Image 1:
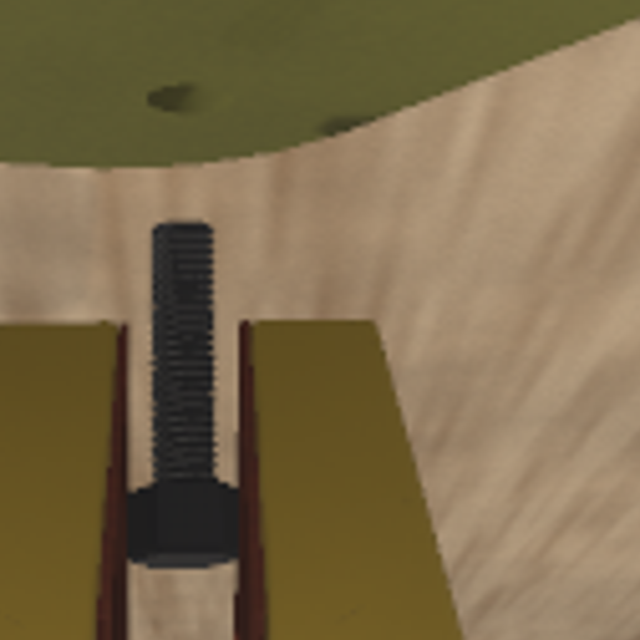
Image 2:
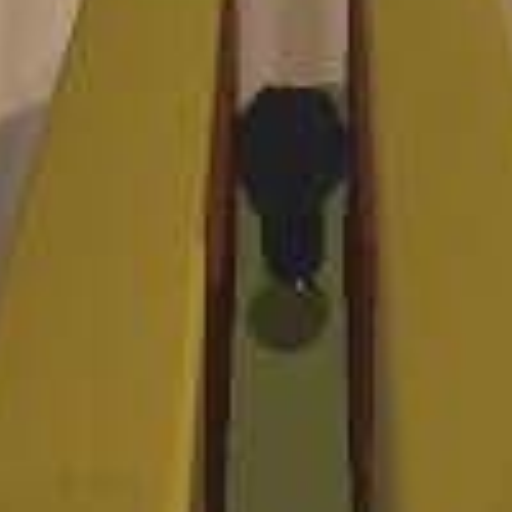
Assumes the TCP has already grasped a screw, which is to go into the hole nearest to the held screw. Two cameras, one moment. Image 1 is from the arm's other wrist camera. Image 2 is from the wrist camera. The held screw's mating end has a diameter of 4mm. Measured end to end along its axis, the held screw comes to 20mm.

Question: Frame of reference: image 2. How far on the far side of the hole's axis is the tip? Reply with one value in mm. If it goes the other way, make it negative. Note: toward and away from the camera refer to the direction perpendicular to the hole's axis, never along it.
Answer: 0.5
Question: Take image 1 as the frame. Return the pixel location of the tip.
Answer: [182, 229]
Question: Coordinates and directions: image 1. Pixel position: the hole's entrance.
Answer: [190, 99]
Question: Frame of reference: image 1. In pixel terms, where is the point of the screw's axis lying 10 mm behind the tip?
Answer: [183, 393]
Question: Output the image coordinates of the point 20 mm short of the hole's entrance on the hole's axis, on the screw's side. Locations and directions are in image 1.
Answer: [186, 423]
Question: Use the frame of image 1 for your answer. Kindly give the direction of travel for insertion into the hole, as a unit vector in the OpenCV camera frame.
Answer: [-0.02, -0.89, 0.45]
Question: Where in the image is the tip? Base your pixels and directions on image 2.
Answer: [293, 257]
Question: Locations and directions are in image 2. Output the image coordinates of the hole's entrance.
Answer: [287, 310]
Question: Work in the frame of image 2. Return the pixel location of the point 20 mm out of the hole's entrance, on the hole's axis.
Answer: [288, 193]
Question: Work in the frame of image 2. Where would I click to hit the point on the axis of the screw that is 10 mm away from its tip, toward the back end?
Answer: [291, 198]
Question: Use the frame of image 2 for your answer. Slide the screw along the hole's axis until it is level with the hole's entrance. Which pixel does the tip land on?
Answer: [293, 302]
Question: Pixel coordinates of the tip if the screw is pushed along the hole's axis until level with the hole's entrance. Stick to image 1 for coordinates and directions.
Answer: [183, 102]
